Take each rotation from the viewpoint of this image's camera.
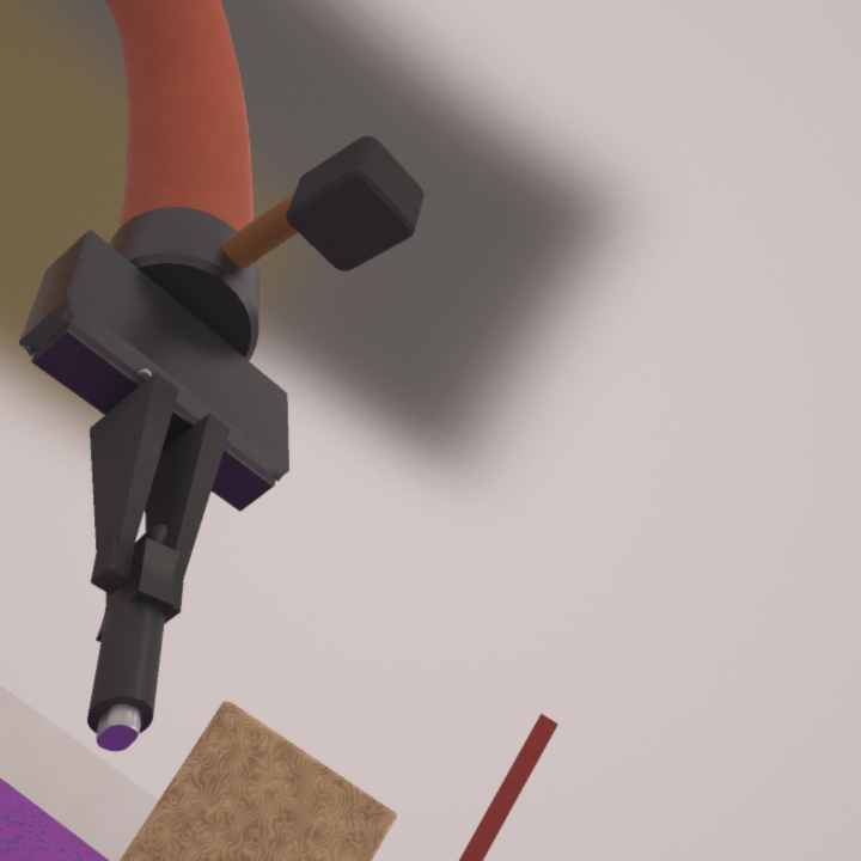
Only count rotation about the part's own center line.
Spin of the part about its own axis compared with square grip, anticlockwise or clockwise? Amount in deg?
Anticlockwise, 11.0°
